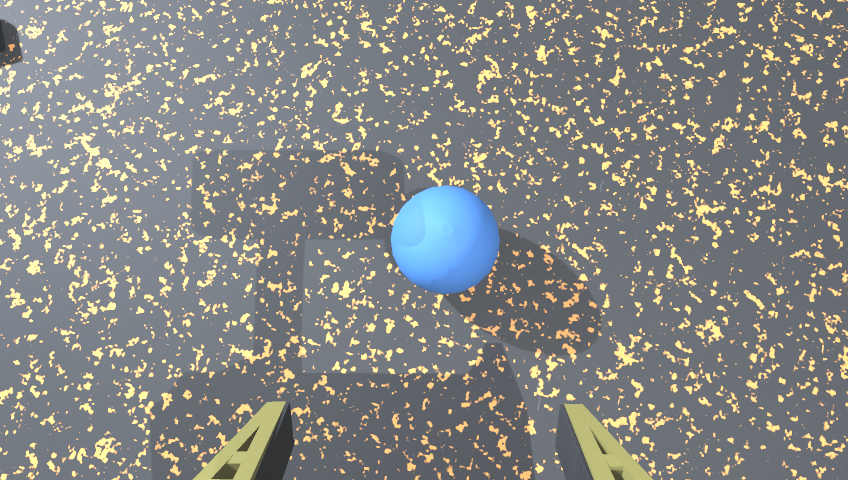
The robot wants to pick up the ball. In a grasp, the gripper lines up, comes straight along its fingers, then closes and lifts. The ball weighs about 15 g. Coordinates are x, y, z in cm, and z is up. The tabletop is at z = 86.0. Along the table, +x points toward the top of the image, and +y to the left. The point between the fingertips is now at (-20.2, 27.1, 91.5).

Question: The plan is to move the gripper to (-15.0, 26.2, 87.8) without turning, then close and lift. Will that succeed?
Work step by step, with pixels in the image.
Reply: Open fingertips: (353, 239) and (547, 240)
Their height above the table: 1.8 cm
Way in: clear.
The fingers overlap it by 1.8 cm from their tips.
Width at the pads: 3.5 cm
Once gripped, the pads press on it head-on.
Weight: about 15 g
Center of mass: (445, 239)
The pads can hold that.
Answer: Yes
